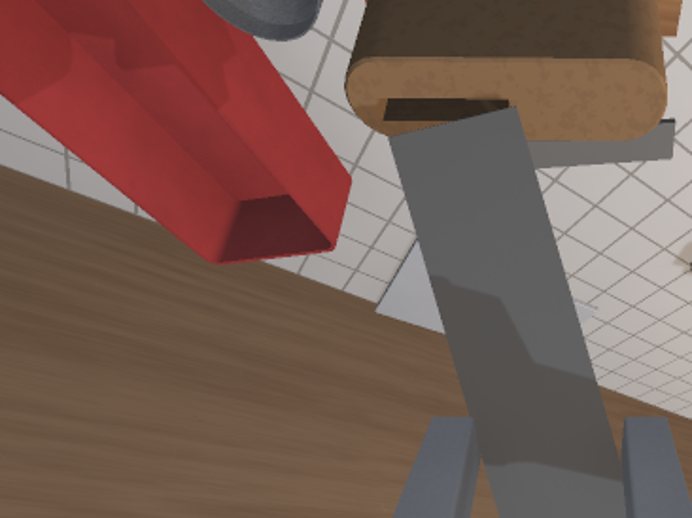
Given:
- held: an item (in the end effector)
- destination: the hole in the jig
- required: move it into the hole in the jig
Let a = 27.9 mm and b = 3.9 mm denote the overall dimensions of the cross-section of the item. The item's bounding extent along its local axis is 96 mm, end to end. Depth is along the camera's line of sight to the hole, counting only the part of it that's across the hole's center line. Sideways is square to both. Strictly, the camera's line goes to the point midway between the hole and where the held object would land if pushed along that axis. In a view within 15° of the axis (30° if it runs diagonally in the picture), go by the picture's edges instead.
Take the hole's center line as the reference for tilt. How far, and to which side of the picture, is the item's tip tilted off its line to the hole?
23.8° to the left
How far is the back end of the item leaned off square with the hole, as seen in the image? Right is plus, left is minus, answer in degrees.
23.8°
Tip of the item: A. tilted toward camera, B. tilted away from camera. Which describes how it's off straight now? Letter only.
A
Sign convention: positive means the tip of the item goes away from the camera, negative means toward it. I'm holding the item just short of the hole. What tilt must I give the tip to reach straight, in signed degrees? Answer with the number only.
19.1
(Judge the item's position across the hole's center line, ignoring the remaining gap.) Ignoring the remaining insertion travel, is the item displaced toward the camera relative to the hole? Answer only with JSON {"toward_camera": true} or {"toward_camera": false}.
{"toward_camera": true}
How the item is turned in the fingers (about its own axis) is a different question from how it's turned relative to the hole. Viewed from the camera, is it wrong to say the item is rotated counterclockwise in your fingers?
Yes
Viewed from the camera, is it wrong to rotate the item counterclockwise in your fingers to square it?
No
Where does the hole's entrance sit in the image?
[444, 110]
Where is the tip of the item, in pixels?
[453, 125]
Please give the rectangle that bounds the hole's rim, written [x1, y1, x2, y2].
[374, 97, 511, 121]
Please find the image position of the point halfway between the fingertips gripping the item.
[550, 439]
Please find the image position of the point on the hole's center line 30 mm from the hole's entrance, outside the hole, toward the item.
[428, 209]
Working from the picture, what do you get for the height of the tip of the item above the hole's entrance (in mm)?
8.1
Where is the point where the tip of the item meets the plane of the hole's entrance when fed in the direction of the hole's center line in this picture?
[457, 100]
